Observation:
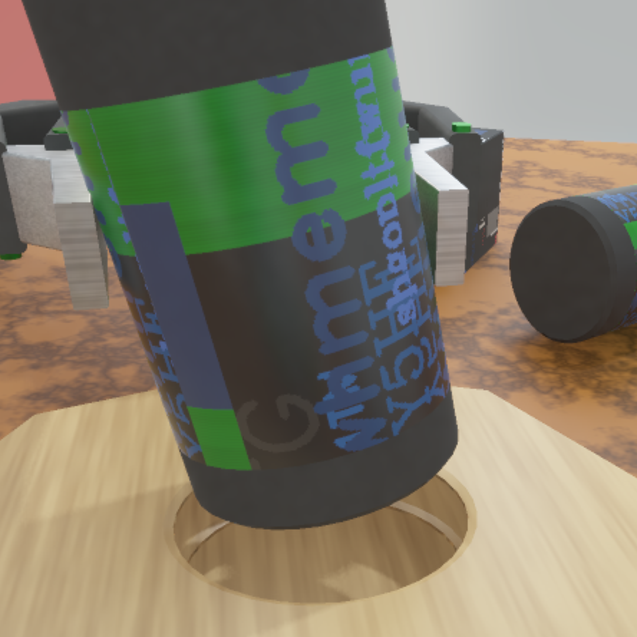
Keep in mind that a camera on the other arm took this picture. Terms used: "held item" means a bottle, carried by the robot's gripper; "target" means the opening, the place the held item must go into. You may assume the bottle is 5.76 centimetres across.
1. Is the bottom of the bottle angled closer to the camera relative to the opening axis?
yes
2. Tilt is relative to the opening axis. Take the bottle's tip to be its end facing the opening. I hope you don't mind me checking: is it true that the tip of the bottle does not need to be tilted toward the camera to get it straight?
Yes
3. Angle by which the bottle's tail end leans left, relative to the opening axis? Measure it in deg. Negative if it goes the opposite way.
11
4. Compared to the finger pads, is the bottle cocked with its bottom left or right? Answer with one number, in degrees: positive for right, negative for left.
10
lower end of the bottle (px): [328, 462]
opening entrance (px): [323, 510]
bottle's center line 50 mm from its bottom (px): [269, 230]
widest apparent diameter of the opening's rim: 295 px
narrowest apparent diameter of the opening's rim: 155 px
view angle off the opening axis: 58°
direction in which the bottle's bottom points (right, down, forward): [0.16, 0.85, 0.50]
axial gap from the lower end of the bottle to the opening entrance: 12.1 mm
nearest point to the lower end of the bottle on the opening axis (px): [321, 463]
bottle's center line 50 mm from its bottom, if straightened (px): [321, 228]
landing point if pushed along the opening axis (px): [330, 510]
